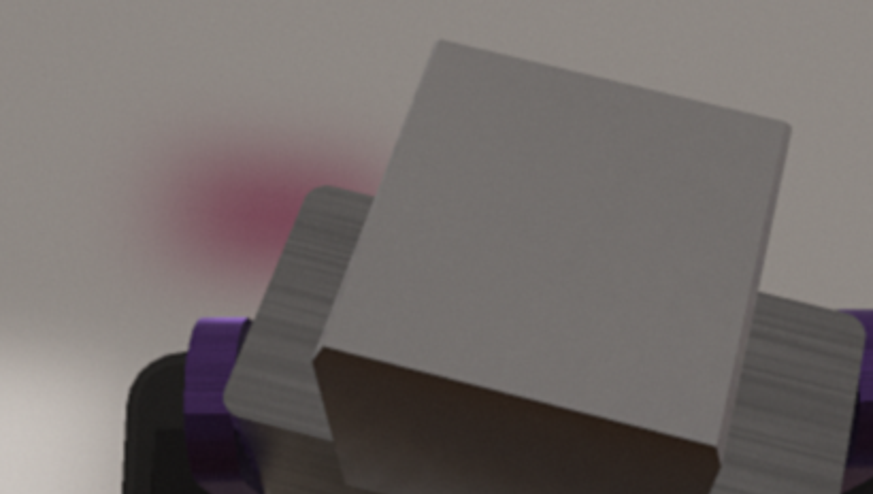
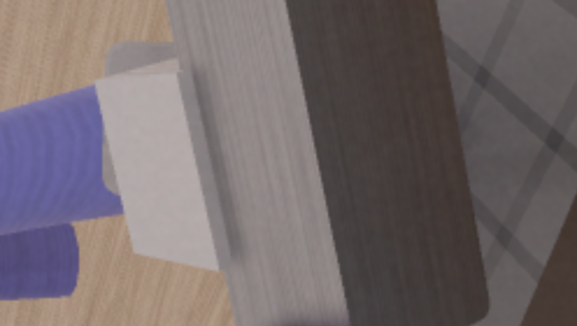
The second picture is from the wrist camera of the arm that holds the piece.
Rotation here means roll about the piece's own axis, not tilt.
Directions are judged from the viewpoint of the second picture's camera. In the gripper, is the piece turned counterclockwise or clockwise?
Counterclockwise
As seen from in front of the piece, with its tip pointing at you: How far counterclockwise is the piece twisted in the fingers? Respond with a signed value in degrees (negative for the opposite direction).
-17
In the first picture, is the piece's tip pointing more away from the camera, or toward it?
Toward
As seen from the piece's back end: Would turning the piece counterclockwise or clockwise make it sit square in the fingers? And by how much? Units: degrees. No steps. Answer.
Clockwise, 17°
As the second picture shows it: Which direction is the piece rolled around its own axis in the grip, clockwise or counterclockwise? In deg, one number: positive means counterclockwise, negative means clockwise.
17
